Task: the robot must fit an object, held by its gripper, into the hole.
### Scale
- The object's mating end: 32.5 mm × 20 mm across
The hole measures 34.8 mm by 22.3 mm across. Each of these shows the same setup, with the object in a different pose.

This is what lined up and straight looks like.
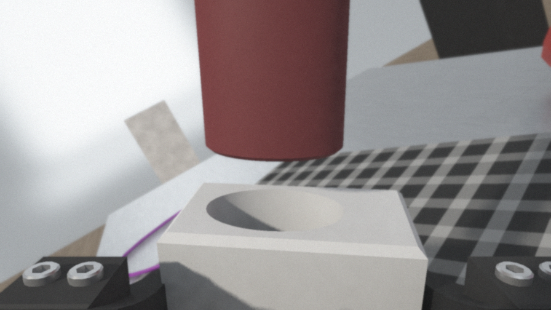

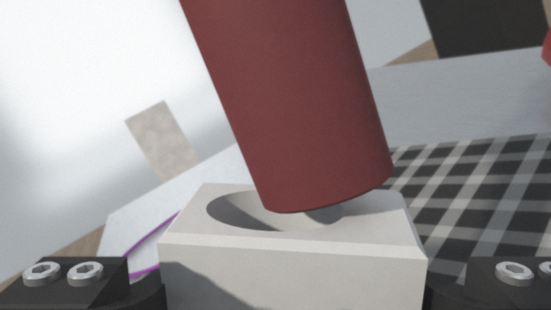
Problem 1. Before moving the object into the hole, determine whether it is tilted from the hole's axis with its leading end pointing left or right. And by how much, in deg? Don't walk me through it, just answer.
Right, 20 deg

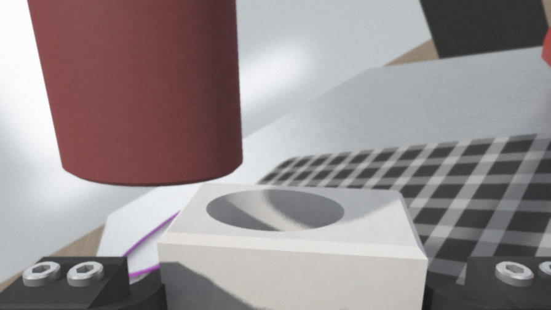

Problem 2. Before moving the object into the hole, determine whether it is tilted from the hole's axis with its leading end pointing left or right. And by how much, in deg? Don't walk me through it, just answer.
0 deg

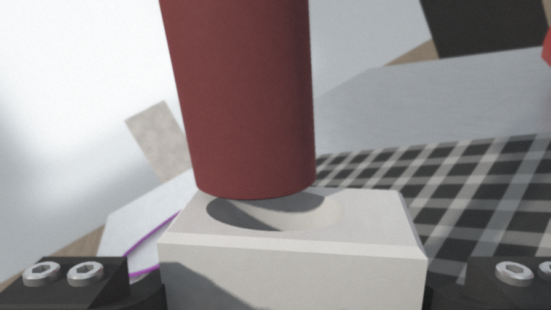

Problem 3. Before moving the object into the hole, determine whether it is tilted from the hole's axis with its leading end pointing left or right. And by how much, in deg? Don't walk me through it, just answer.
Right, 4 deg

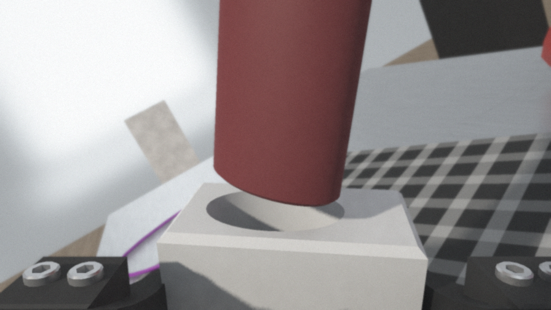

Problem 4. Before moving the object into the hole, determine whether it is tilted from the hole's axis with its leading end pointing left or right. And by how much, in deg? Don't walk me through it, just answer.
Left, 6 deg

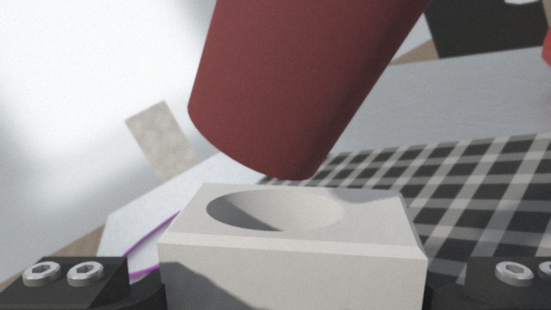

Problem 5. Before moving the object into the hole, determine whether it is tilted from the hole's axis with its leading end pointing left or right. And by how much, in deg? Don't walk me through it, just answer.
Left, 21 deg

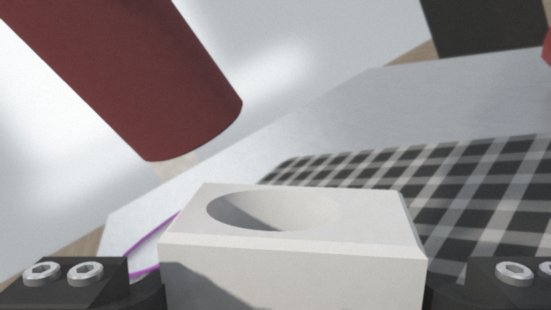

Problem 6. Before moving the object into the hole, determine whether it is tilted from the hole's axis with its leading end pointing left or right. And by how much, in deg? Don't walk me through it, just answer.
Right, 30 deg

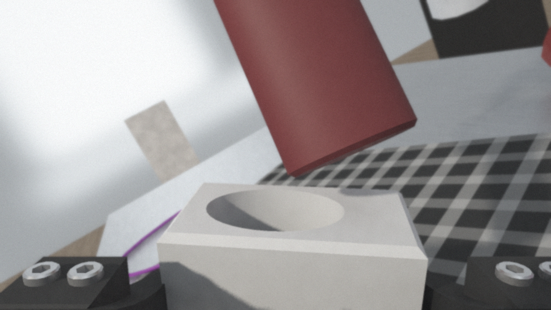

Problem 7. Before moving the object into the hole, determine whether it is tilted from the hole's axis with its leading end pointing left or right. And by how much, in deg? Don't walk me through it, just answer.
Right, 25 deg
